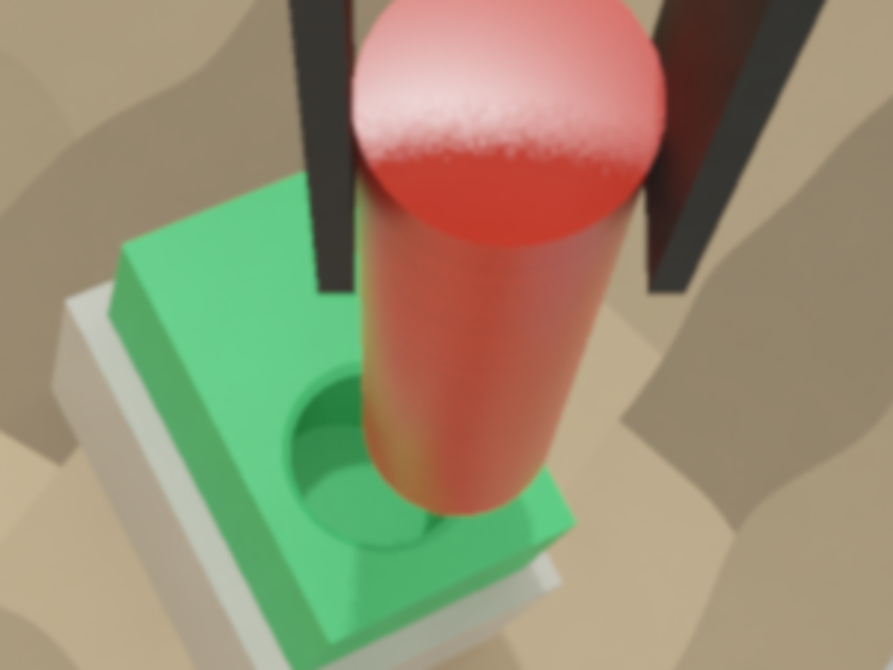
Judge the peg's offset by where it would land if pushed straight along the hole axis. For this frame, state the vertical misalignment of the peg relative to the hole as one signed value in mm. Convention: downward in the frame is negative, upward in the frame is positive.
-4 mm
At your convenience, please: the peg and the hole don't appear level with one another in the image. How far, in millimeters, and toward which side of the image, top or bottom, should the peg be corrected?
Toward the top, 4 mm
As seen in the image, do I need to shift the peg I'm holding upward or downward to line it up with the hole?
upward
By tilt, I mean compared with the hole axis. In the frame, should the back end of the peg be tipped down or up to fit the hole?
up
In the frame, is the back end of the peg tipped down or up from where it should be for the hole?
down
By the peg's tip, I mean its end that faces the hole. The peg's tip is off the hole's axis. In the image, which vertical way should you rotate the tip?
Down
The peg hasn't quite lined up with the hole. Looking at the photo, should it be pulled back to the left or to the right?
It should be pulled back to the left.
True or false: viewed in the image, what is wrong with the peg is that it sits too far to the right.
True
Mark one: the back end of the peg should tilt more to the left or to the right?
right
